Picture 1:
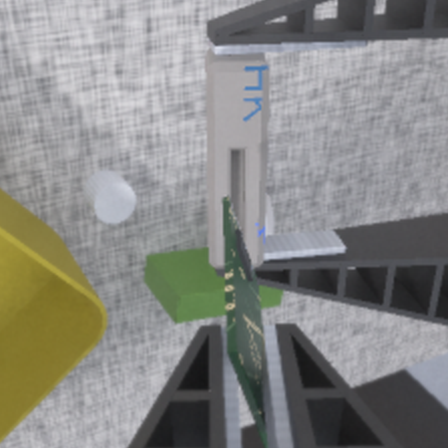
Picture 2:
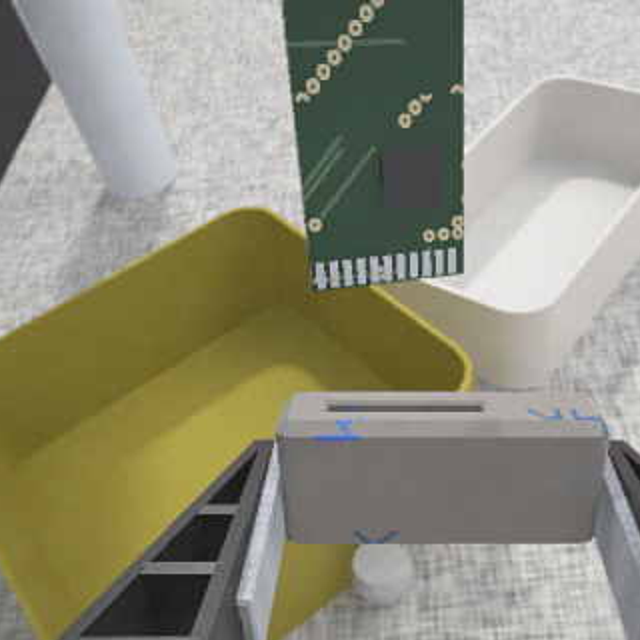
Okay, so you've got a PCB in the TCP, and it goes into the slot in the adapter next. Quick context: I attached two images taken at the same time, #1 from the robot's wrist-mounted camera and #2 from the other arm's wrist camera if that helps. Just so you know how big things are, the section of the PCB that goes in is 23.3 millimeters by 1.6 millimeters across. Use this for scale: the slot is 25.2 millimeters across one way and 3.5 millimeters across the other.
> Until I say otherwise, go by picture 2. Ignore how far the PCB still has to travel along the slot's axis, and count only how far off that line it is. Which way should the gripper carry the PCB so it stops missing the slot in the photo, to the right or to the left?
It should carry it to the right.
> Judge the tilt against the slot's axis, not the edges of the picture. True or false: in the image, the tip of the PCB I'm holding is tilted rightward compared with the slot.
True
